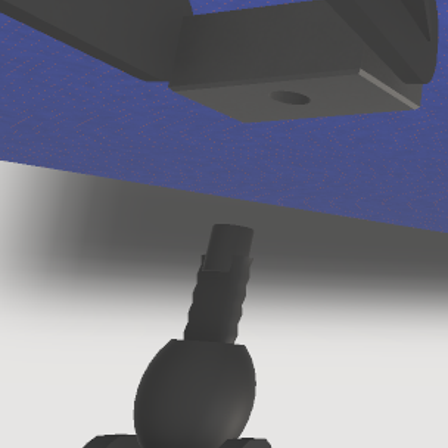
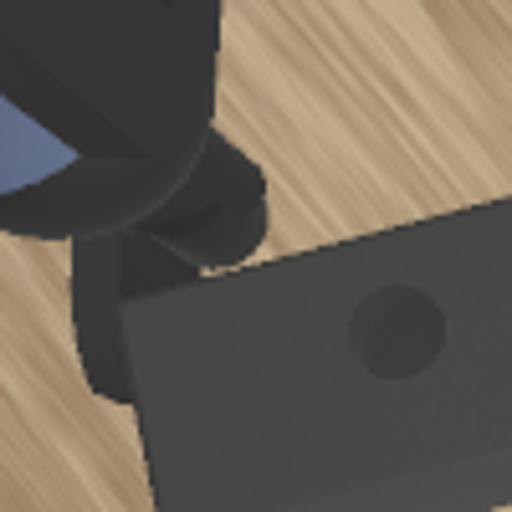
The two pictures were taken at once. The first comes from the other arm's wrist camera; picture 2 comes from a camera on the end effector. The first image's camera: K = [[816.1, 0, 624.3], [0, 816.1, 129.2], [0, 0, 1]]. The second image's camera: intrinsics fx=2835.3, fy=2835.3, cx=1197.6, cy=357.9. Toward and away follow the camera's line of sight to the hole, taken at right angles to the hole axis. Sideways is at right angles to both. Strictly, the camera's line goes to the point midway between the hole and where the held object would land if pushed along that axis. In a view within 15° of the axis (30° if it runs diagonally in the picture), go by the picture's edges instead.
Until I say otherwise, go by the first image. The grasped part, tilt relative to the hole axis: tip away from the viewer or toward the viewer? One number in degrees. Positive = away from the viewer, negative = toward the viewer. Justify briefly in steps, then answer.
If it were straight, the grasped part would be seen about 80° from end-on
It's seen about 82° from end-on
Its rear end leans 82 - 80 = 2° away from the viewer, so its tip points toward the viewer
Final answer: -2
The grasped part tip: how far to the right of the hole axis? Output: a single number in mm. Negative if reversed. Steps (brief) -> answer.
Tip at (233, 227), hole at (290, 97)
Gap along the axis ≈ 26.5 mm
Pushed straight in, it lands at (257, 94)
Its miss has a component of 32.5 px to the left
Scale that way ≈ 5.5 px/mm
Offset = 32.5 / 5.5 = 5.9 mm
Final answer: -5.9
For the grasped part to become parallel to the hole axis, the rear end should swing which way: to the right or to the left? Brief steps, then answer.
Tip at (233, 227)
30 mm back along its center line: (197, 395)
If it were straight, that would be at (203, 396)
The difference has a component of 6.9 px to the left
At about 6.32 px/mm, that's 6.9 / 6.32 = 1.1 mm
Its rear end leans asin(1.1 / 30) = 2° that way, so its tip points to the right
Final answer: Right
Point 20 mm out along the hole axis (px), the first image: (273, 196)
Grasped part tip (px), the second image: (220, 222)
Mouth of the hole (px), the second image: (396, 331)
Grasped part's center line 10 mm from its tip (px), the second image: (167, 180)
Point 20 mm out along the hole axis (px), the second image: (327, 264)
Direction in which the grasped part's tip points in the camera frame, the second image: [0.02, 0.23, 0.97]
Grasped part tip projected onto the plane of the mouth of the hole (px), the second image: (323, 315)
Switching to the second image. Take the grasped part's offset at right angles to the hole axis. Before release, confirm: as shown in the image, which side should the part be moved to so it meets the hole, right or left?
Right
